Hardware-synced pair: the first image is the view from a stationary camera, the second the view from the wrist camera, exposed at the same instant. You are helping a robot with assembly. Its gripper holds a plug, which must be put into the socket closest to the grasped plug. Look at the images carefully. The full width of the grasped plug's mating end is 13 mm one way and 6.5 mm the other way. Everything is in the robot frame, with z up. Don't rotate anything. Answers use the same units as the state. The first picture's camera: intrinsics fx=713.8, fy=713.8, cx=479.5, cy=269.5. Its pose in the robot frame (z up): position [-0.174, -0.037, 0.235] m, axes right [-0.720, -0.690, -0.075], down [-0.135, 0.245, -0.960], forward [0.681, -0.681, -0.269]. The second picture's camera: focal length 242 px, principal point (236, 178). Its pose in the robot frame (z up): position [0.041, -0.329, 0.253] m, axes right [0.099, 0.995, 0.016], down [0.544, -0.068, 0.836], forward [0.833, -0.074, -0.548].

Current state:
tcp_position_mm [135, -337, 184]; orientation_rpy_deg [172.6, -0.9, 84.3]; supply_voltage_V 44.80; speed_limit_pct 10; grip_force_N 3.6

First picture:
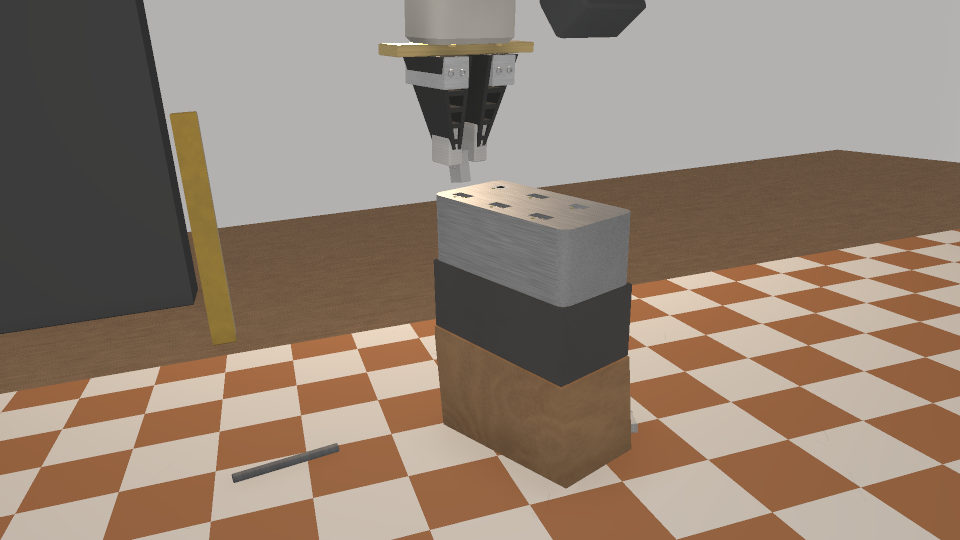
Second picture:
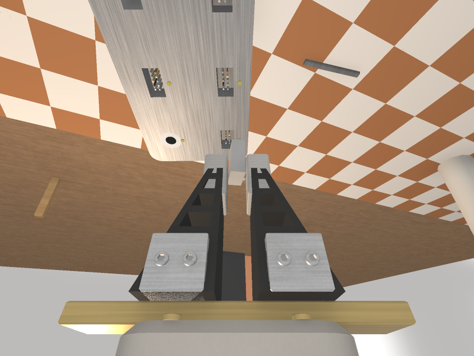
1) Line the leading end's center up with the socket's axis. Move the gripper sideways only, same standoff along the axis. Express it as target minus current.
[4, -5, 0]
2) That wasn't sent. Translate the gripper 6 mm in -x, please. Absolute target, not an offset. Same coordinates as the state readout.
[129, -337, 184]
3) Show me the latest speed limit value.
10%
